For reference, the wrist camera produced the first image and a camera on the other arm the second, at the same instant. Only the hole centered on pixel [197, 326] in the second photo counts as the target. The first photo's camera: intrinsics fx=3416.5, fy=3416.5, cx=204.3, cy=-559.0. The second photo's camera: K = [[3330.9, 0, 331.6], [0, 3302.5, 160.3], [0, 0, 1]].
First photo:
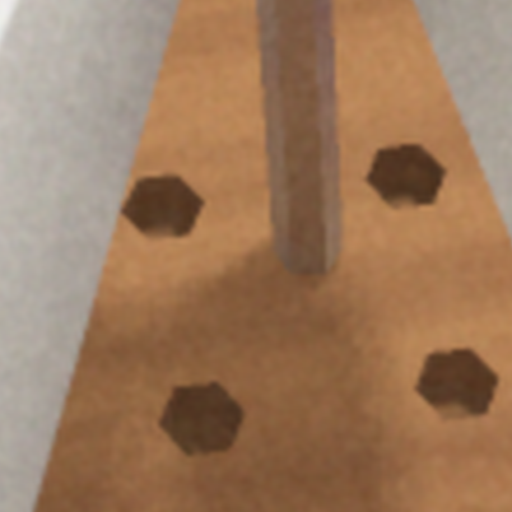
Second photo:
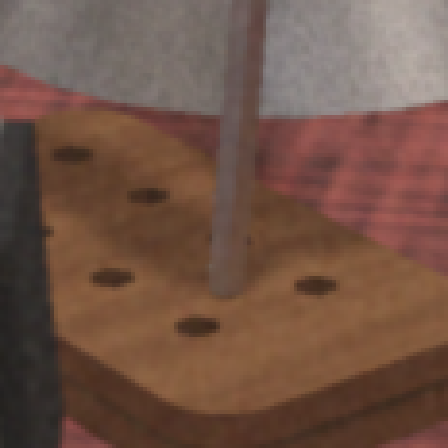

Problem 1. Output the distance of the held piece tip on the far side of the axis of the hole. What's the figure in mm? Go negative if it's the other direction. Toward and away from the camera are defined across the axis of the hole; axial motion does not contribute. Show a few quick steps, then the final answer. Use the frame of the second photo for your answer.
The second photo: bottom at [225, 289], hole at [197, 326]
The first photo: bottom at [308, 250], hole at [406, 175]
Let g be the gap along the axis, d the offset away from the second photo's camera, and s the offset to the right in the second photo
s ≈ 2.8 mm
In the second photo it looks 3.6 mm out along the axis: 0.9 g + 0.44 d = 3.6
In the first photo it looks -5.0 mm out along the axis: 0.56 g - 0.78 d + 0.27 s = -5.0
Solving: g = 0.3 mm, d = 7.6 mm
So: 7.6
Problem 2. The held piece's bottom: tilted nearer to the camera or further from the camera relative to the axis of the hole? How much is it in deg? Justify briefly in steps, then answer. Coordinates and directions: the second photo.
Bottom at [225, 289]
20 mm back along its center line: [241, 101]
If it were straight, that would be at [223, 102]
The difference has a component of 1.0 px further from the camera
At about 3.97 px/mm, that's 1.0 / 3.97 = 0.3 mm
Its upper end leans asin(0.3 / 20) = 1° that way, so its bottom points nearer to the camera
So: 1° nearer
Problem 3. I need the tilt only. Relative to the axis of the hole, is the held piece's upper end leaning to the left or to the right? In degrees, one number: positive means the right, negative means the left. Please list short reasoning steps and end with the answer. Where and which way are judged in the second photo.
Bottom at [225, 289]
20 mm back along its center line: [241, 101]
If it were straight, that would be at [223, 102]
The difference has a component of 17.7 px to the right
At about 10.49 px/mm, that's 17.7 / 10.49 = 1.7 mm
Its upper end leans asin(1.7 / 20) = 5° that way, so its bottom points to the left
So: 5
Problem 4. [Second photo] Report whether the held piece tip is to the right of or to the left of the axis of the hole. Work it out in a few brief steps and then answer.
Bottom at [225, 289], hole at [197, 326]
Gap along the axis ≈ 0.3 mm
Pushed straight in, it lands at [225, 292]
Its miss has a component of 29.0 px to the right
Scale that way ≈ 10.35 px/mm
Offset = 29.0 / 10.35 = 2.8 mm
So: Right
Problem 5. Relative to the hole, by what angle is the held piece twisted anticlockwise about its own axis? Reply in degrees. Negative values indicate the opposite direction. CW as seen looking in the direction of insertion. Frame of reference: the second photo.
-8
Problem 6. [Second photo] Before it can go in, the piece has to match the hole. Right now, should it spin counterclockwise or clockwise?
counterclockwise
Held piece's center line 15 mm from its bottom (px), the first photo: [299, 94]
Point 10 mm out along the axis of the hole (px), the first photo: [418, 76]
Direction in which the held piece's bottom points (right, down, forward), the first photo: [0.05, 0.74, 0.68]
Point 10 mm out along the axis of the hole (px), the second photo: [195, 232]
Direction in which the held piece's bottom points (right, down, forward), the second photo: [-0.09, 0.92, 0.38]
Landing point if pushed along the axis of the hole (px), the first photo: [307, 253]
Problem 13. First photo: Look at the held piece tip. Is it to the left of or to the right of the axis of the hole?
Left
